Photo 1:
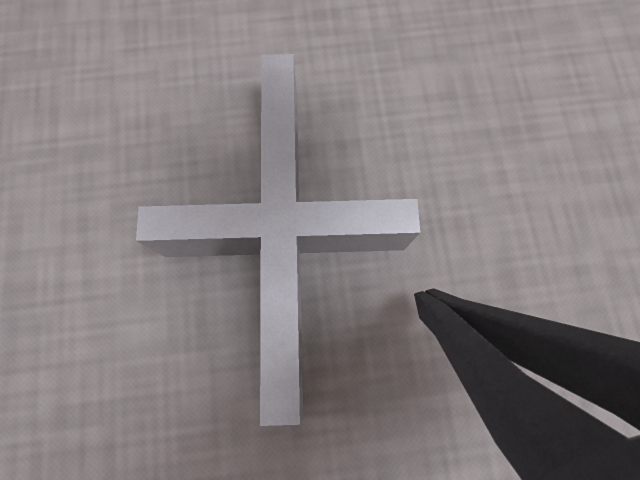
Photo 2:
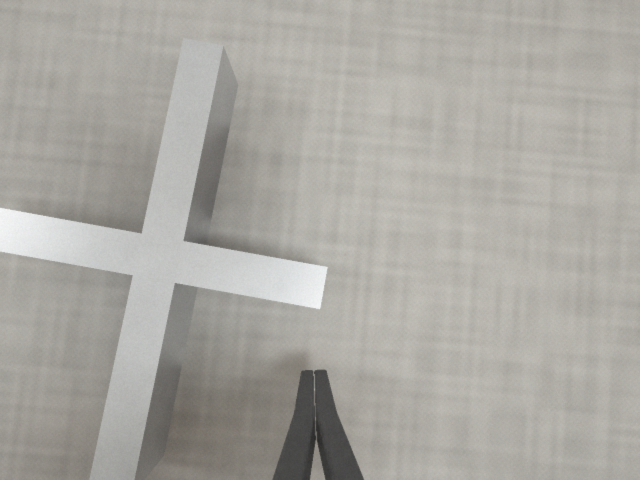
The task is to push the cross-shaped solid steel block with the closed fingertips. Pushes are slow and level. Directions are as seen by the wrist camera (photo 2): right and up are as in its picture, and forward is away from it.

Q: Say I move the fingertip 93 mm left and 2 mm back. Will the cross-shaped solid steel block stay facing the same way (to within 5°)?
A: No
